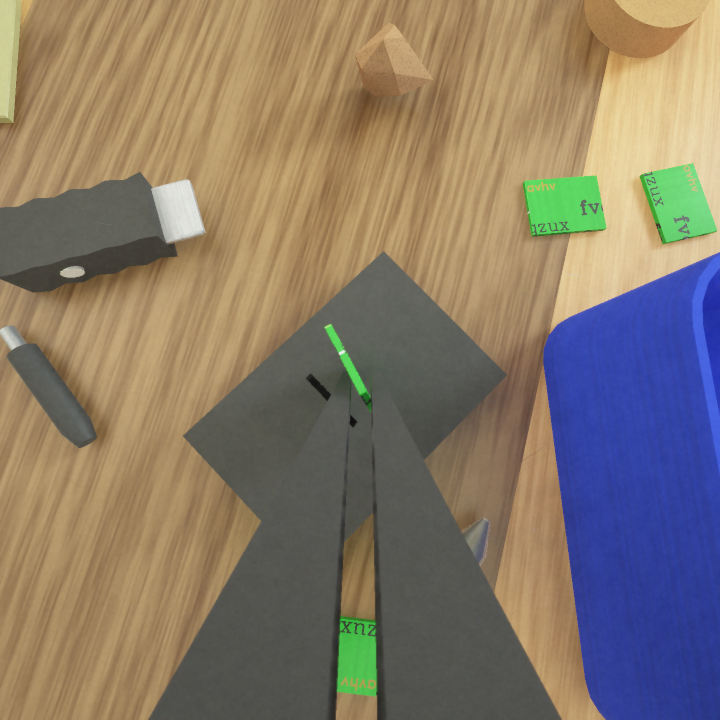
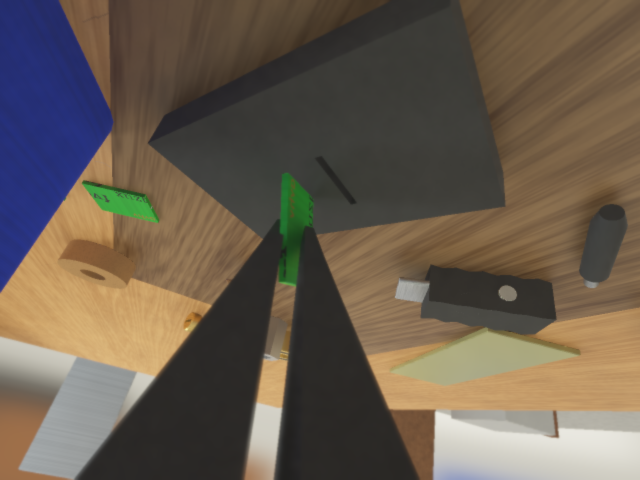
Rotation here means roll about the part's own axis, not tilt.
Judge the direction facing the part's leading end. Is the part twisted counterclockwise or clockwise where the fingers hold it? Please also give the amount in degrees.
27° clockwise
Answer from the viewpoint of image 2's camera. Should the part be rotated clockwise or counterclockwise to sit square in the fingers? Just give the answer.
Clockwise
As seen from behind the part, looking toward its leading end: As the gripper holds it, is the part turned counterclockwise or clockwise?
Counterclockwise
